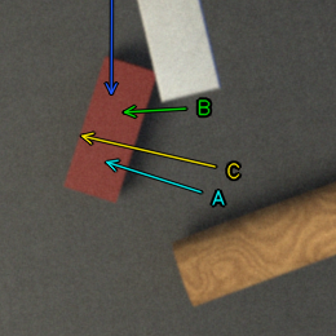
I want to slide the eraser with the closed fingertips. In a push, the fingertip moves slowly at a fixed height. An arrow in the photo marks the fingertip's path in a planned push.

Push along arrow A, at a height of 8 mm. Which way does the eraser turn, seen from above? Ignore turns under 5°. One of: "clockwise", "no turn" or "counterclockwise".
clockwise

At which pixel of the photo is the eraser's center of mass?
(111, 127)
